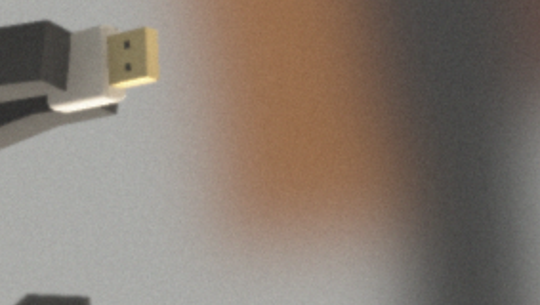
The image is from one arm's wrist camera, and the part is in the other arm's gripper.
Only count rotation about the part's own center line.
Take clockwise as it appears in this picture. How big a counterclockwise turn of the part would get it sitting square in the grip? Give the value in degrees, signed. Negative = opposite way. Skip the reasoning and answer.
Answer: -9
